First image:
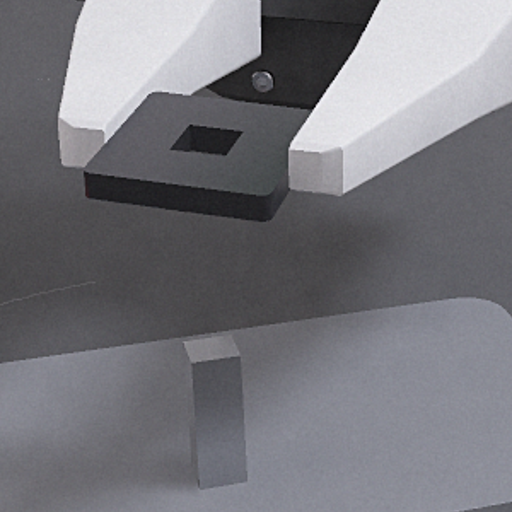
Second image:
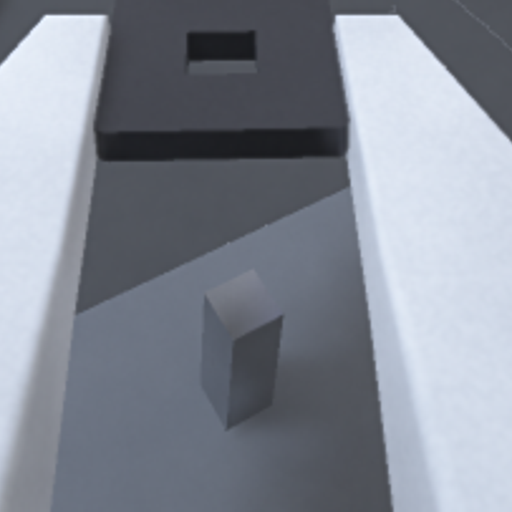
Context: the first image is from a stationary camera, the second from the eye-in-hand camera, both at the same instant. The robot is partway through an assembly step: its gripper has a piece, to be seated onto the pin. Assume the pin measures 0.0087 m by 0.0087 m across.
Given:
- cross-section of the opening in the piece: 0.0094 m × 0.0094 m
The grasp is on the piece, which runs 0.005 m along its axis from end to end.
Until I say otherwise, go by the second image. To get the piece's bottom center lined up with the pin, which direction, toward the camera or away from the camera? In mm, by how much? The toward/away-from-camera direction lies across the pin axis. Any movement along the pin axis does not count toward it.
Toward, 8 mm
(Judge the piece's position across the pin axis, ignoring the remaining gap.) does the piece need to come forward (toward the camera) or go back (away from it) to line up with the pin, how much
forward, 8 mm
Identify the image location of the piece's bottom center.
[222, 81]
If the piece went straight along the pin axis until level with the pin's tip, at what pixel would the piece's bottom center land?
[213, 254]
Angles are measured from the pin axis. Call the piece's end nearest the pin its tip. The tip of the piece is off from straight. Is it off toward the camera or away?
toward
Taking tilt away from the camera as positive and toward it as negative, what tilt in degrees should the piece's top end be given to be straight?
-7°
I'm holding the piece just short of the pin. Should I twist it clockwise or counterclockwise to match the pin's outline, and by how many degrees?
Counterclockwise, 30 degrees.
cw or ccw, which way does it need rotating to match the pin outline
ccw
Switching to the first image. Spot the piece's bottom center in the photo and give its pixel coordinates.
[208, 167]
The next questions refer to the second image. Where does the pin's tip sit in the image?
[243, 303]
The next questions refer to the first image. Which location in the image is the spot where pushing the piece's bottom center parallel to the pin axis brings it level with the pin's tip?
[220, 372]
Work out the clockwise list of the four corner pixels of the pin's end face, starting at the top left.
[183, 341], [231, 334], [240, 355], [191, 362]
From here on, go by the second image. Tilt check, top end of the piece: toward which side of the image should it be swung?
Right
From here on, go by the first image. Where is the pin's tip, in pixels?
[211, 348]
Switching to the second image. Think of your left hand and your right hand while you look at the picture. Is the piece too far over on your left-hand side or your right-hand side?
It's too far over on the left-hand side.
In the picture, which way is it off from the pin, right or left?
left
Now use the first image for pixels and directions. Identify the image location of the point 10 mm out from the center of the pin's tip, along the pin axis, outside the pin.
[208, 297]
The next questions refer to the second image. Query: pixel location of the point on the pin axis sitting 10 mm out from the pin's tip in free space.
[247, 262]
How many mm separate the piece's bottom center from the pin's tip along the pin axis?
38 mm
